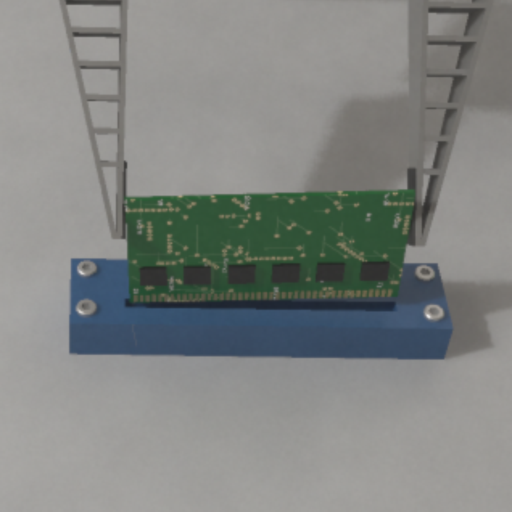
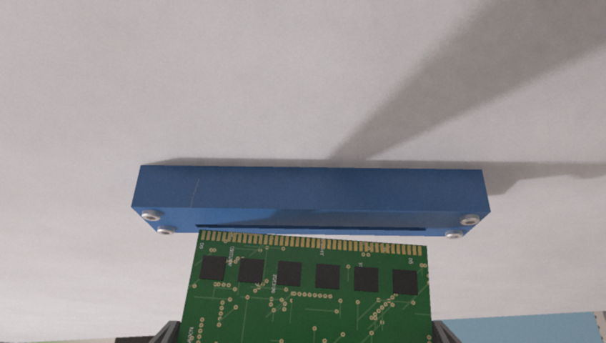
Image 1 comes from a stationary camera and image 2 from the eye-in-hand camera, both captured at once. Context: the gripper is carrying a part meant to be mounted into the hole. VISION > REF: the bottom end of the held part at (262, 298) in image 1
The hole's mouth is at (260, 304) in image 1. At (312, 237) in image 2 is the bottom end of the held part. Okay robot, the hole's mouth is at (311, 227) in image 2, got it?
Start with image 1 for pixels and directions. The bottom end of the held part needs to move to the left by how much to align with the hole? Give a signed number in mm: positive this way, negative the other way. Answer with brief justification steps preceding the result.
Leading end at (262, 298), hole at (260, 304)
Gap along the axis ≈ 4.0 mm
Pushed straight in, it lands at (261, 305)
Its miss has a component of 1.4 px to the right
Scale that way ≈ 3.09 px/mm
Offset = 1.4 / 3.09 = 0.5 mm
Answer: 0.5

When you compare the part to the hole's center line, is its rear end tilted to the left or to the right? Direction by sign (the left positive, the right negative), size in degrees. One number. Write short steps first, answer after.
Leading end at (262, 298)
50 mm back along its center line: (269, 195)
If it were straight, that would be at (278, 192)
The difference has a component of 8.7 px to the left
At about 3.36 px/mm, that's 8.7 / 3.36 = 2.6 mm
Its rear end leans asin(2.6 / 50) = 3° that way, so its leading end points to the right
Answer: 3

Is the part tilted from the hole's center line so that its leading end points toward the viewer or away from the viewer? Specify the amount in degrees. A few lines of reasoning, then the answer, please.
Leading end at (262, 298)
50 mm back along its center line: (269, 195)
If it were straight, that would be at (278, 192)
The difference has a component of 4.4 px toward the viewer
At about 2.38 px/mm, that's 4.4 / 2.38 = 1.8 mm
Its rear end leans asin(1.8 / 50) = 2° that way, so its leading end points away from the viewer
Answer: 2° away
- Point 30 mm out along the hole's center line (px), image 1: (269, 243)
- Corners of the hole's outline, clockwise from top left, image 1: (124, 298), (395, 302), (397, 311), (124, 307)
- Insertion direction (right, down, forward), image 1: [0.00, 0.75, 0.66]
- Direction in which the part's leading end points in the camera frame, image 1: [0.06, 0.73, 0.68]
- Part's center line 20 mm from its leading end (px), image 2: (308, 291)
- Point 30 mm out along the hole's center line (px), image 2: (310, 309)
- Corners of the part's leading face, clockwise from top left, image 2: (204, 229), (421, 245), (420, 246), (205, 230)
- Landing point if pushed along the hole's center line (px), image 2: (312, 227)
